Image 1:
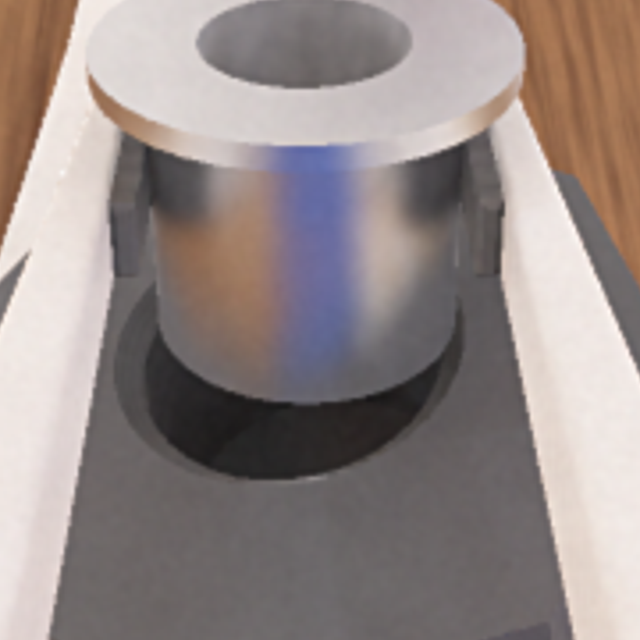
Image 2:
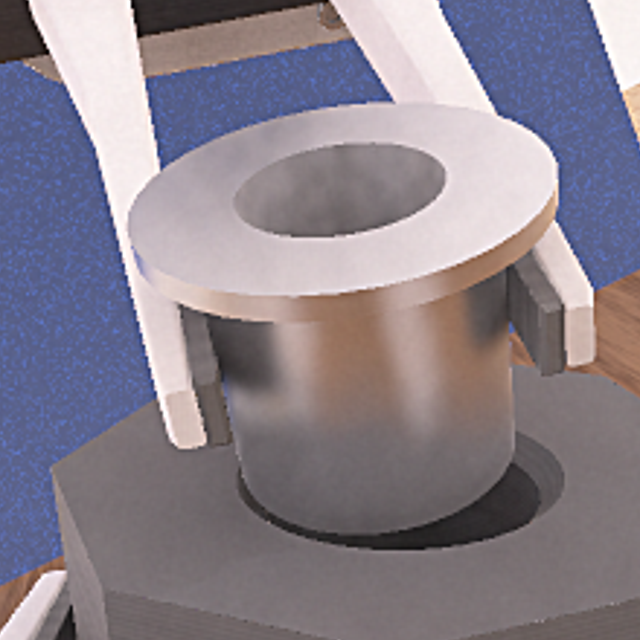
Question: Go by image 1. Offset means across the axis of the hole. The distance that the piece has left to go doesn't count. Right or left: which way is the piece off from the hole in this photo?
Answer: It's off to the right.
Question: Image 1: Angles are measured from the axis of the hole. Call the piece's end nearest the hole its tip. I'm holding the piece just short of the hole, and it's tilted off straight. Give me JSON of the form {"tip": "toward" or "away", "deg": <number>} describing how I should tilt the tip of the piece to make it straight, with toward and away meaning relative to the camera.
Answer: {"tip": "away", "deg": 9}
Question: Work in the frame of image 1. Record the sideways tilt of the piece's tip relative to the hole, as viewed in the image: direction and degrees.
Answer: Left, 10°
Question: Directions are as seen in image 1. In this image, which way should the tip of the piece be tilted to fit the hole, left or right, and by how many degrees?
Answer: Right, 10 degrees
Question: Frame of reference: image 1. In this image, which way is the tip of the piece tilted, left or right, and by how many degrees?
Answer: Left, 10 degrees
